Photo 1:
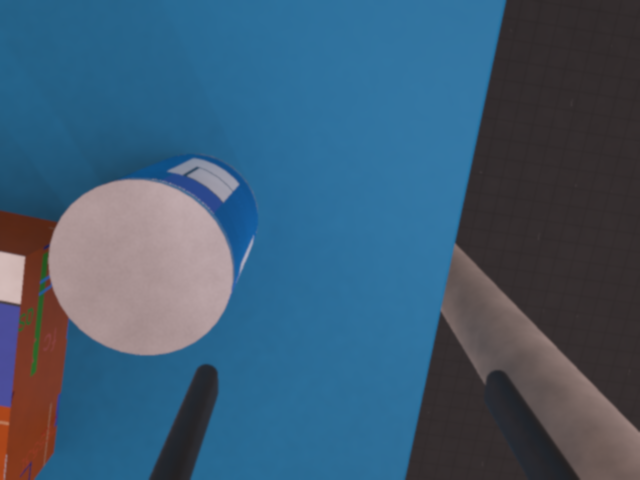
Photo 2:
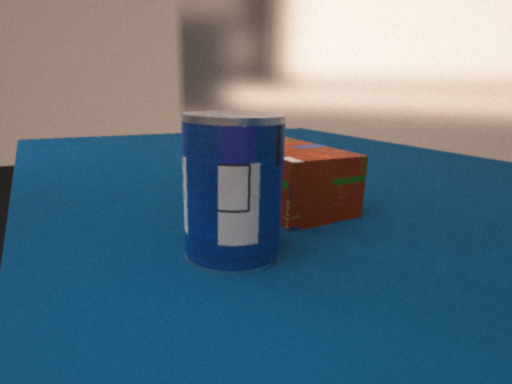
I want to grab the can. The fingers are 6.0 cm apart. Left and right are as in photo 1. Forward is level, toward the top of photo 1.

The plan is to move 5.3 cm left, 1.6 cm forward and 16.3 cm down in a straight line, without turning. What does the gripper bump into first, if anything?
The can
